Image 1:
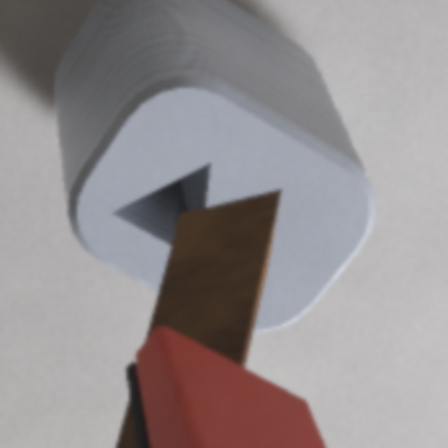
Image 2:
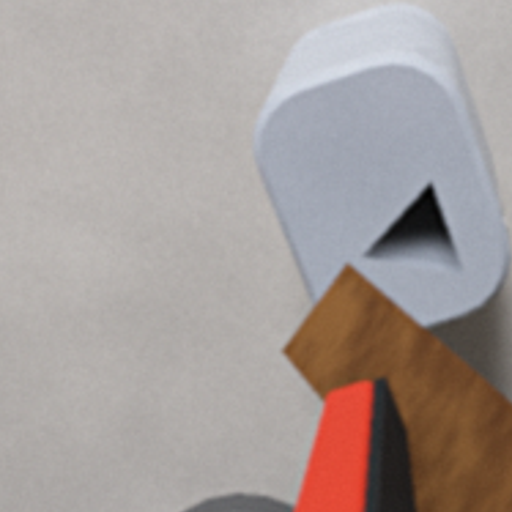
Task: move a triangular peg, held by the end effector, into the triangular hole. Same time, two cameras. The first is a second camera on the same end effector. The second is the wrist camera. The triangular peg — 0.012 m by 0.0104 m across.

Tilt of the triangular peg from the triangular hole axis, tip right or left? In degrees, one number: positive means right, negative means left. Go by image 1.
21
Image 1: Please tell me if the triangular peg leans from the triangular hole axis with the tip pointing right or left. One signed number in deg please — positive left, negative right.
-21
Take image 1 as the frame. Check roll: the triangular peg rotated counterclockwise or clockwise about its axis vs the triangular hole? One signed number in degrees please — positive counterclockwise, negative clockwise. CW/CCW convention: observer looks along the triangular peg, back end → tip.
0
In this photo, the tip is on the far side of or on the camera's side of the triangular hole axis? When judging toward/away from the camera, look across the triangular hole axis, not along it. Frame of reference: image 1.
Camera's side
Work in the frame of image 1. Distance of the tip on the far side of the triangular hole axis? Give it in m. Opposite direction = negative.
-0.0062
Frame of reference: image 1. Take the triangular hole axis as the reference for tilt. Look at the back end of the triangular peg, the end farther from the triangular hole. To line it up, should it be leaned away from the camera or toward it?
Toward it
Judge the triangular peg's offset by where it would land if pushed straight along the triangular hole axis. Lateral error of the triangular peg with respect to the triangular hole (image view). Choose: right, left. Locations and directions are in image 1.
Right
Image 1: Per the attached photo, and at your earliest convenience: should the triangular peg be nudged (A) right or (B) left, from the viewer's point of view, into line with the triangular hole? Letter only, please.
B
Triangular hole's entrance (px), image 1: (174, 213)
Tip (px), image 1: (243, 224)
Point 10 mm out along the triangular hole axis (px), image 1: (183, 253)
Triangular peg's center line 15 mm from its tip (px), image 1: (217, 326)
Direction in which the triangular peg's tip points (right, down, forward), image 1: [0.26, -0.81, 0.53]
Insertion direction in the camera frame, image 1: [-0.02, -0.63, 0.78]
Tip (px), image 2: (337, 321)
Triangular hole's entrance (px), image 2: (419, 238)
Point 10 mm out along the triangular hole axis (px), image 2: (419, 268)
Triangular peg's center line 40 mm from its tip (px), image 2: (507, 491)
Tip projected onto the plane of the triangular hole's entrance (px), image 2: (347, 260)
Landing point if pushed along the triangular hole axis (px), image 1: (220, 150)
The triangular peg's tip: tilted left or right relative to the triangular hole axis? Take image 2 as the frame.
Left
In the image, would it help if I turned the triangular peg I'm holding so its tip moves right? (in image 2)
Yes
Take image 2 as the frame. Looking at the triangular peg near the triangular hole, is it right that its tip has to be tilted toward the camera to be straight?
Yes
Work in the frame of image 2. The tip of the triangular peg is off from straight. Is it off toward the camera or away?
away
